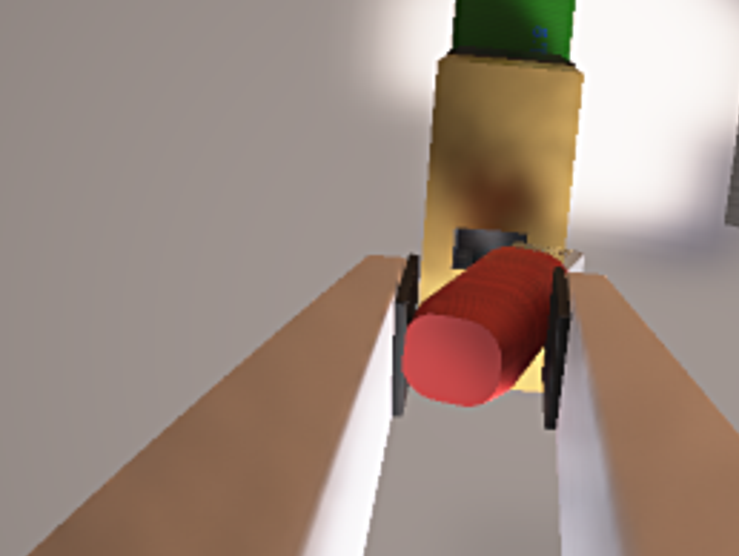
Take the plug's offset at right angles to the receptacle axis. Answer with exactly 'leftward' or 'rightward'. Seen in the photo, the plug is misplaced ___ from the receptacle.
rightward
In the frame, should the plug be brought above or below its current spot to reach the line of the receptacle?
Above
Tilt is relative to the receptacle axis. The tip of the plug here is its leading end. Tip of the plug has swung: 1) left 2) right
2
